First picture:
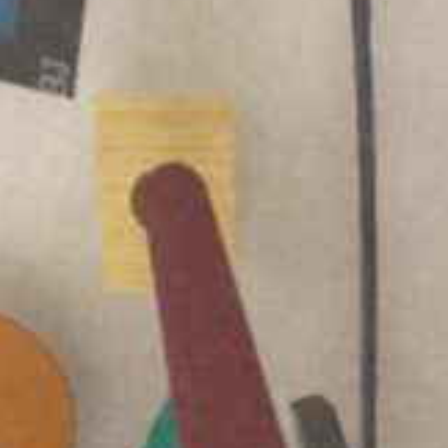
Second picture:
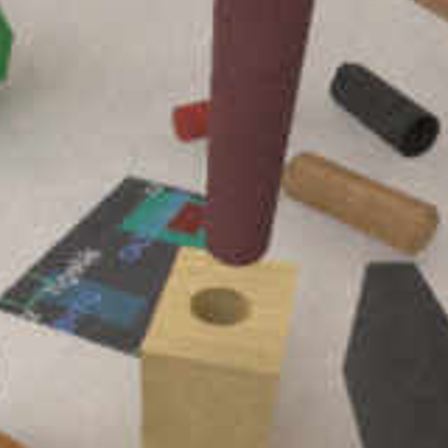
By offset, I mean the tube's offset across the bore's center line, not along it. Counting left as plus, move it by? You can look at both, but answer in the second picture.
2 mm

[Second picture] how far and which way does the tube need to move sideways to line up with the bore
2 mm left

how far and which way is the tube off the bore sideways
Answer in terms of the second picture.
2 mm right

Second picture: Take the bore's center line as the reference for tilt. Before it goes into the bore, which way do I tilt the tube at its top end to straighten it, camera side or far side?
Far side

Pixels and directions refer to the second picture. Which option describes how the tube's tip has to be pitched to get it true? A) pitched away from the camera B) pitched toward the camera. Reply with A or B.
B
